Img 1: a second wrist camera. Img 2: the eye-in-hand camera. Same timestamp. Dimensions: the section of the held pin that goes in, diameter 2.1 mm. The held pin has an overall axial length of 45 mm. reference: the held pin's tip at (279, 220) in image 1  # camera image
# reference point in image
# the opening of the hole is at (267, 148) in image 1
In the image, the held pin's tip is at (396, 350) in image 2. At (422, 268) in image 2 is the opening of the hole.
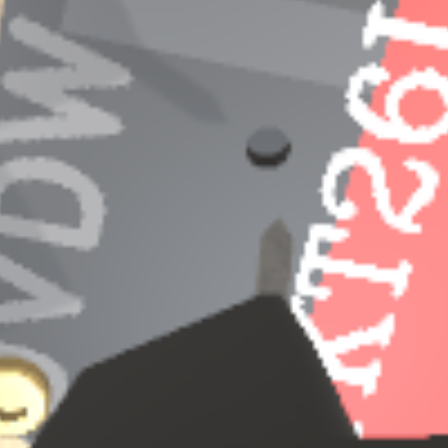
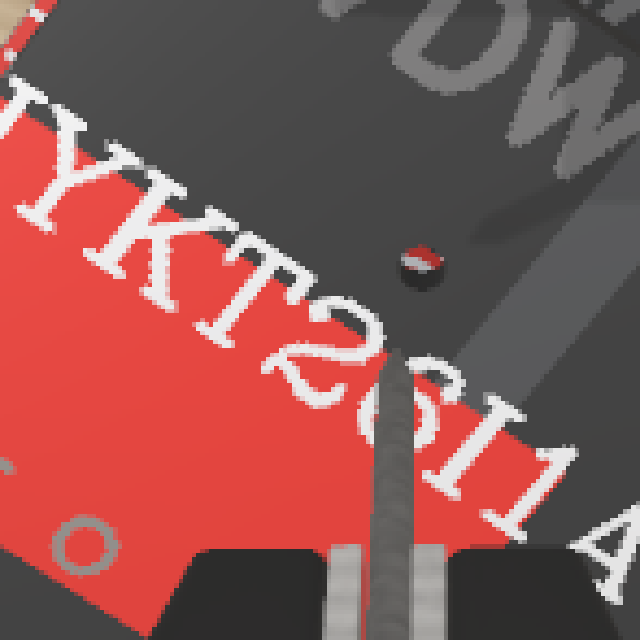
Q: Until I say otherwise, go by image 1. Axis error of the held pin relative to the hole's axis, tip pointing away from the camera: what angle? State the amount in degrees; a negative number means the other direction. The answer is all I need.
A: -1

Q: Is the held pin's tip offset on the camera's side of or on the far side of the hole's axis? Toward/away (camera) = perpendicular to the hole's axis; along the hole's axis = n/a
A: far side

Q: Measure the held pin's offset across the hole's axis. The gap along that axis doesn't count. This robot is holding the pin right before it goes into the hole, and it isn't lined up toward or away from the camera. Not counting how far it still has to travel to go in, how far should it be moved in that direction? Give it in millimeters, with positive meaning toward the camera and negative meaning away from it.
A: +1.4 mm

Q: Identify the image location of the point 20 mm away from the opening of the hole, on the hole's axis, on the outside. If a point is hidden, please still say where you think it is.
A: (277, 280)

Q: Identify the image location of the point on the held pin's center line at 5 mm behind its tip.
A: (275, 255)

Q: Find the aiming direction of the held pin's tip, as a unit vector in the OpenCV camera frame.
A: [0.11, -0.50, 0.86]

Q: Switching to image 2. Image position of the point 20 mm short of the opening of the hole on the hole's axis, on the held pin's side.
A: (417, 477)

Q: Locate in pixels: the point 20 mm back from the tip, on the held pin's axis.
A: (390, 567)

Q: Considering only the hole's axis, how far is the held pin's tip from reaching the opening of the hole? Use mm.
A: 8.8 mm

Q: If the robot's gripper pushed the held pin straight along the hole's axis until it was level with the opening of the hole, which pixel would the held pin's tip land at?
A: (400, 267)

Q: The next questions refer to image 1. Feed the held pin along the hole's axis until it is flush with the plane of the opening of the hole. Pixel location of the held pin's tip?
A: (274, 165)
